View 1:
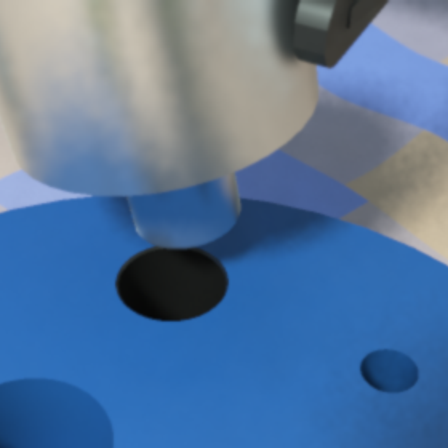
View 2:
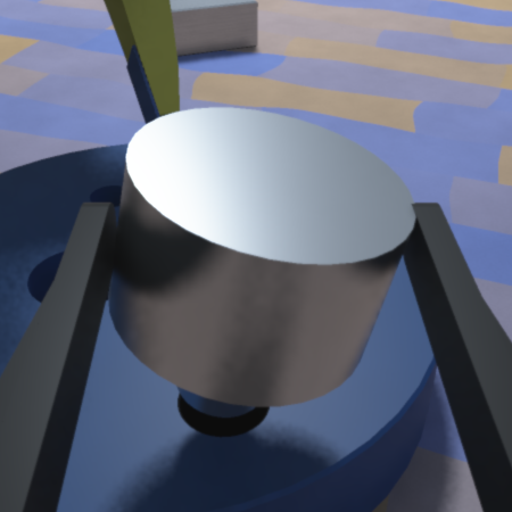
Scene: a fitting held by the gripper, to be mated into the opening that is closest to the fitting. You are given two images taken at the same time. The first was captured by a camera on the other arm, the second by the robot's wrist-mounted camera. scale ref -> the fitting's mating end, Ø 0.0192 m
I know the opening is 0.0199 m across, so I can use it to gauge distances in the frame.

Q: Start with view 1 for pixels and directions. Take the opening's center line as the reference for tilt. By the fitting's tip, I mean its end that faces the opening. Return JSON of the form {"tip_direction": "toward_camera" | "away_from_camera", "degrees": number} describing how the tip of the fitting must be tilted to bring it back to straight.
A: {"tip_direction": "away_from_camera", "degrees": 6}
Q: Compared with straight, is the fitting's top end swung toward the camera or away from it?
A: The top end is swung away from the camera.
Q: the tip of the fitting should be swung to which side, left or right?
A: left
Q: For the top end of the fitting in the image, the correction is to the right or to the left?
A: right
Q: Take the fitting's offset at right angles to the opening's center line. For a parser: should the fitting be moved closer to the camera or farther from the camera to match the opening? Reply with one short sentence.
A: It should be moved closer to the camera.
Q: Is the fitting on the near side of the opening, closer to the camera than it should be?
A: No
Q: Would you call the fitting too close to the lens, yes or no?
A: No
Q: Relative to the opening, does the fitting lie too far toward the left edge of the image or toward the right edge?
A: It lies too far toward the right edge.
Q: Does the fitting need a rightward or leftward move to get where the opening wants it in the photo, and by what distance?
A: Leftward, 3.4 mm
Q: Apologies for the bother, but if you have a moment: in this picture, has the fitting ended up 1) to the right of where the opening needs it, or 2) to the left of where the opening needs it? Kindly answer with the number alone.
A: 1
